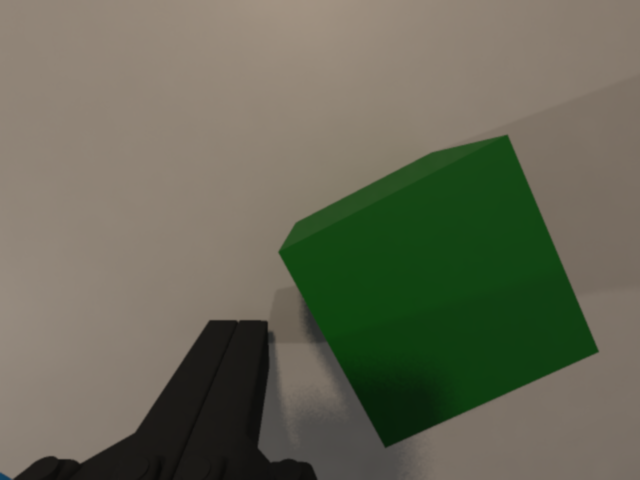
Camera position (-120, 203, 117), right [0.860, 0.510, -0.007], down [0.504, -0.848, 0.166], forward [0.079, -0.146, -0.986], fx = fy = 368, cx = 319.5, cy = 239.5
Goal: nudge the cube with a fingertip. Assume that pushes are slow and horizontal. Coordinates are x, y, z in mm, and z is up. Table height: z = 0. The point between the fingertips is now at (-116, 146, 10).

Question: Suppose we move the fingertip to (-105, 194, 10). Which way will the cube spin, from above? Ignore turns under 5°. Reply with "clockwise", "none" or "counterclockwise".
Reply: clockwise
